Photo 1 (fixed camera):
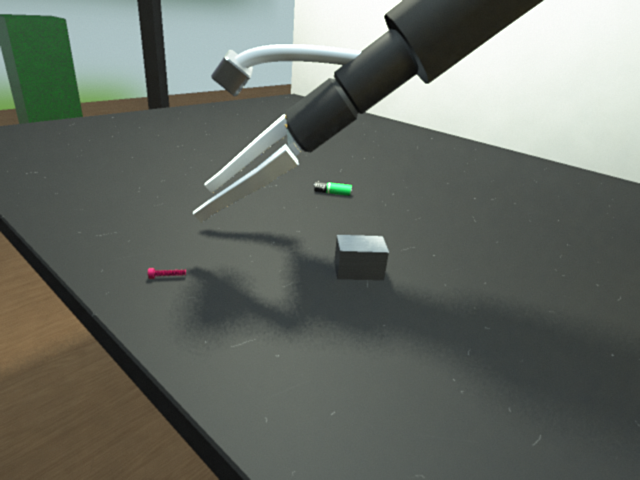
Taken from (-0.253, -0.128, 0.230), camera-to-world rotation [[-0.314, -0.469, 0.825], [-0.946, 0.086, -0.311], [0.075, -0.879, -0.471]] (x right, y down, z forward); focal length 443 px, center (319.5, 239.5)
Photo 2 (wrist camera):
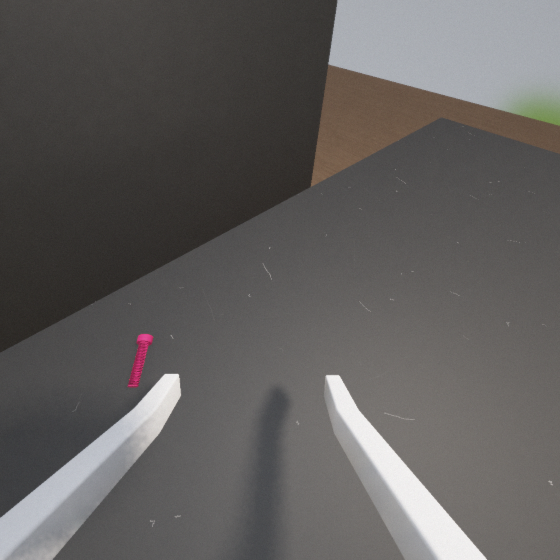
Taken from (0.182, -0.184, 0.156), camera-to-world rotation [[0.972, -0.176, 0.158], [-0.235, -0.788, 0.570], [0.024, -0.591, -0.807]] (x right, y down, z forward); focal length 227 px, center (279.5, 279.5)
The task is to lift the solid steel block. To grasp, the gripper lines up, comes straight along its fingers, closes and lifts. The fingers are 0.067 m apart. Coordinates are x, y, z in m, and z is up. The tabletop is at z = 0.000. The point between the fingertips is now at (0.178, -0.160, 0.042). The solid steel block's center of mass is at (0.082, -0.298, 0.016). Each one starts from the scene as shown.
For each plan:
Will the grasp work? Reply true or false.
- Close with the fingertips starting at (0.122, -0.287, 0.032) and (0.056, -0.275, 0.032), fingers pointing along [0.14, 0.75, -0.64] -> true
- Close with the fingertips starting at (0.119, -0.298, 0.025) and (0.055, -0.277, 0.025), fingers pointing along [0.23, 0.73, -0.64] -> true
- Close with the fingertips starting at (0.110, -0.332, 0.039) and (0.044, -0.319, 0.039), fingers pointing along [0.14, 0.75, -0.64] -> false
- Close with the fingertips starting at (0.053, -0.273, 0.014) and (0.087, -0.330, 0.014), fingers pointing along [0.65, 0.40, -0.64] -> false
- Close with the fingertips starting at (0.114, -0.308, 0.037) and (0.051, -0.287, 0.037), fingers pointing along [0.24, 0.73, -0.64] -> false
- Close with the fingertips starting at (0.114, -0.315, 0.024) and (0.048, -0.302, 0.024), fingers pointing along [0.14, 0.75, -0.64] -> true
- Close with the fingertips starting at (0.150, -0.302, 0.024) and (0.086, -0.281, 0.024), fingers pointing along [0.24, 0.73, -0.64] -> false
